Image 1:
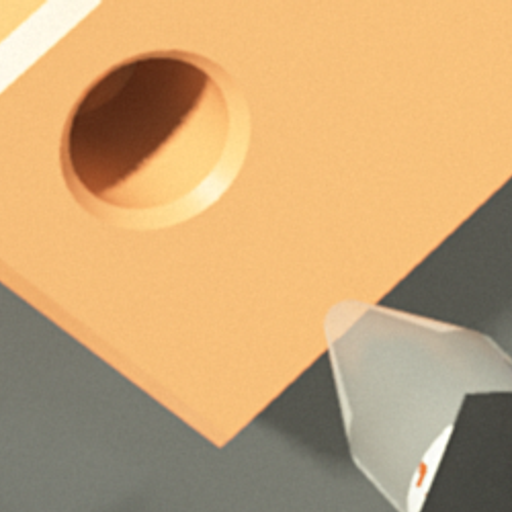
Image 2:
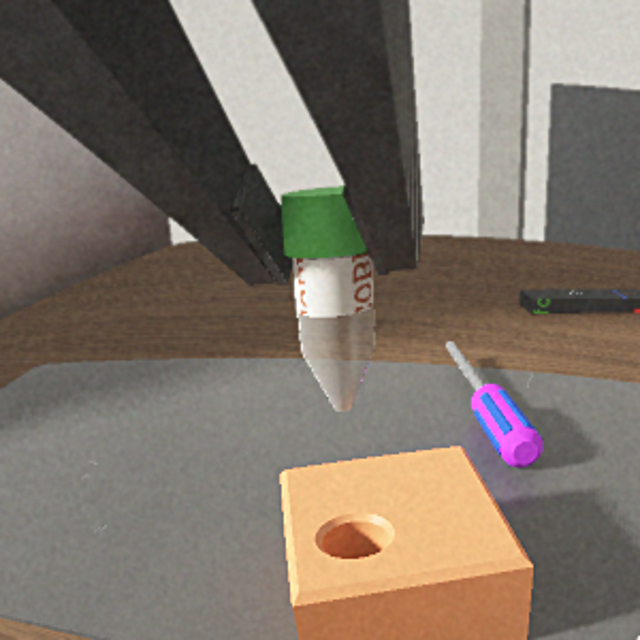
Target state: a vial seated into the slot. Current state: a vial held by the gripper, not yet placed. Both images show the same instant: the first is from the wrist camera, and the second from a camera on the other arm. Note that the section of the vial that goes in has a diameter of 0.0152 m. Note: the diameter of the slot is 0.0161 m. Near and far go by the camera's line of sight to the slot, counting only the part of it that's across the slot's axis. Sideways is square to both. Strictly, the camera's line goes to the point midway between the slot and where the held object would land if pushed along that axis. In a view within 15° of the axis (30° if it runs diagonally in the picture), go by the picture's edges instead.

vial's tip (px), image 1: (343, 318)
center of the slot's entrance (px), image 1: (158, 142)
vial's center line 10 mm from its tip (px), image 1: (406, 382)
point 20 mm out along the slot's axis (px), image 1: (262, 251)
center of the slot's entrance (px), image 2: (354, 534)
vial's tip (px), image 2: (343, 408)
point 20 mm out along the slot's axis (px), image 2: (347, 460)
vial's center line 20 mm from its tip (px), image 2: (336, 318)
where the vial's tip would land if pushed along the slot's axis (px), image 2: (355, 532)
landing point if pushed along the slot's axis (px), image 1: (168, 137)
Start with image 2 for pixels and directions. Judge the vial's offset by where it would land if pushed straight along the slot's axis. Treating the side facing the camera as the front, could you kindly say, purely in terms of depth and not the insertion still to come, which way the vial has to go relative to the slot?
Toward the front
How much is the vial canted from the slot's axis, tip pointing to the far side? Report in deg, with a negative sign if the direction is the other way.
0
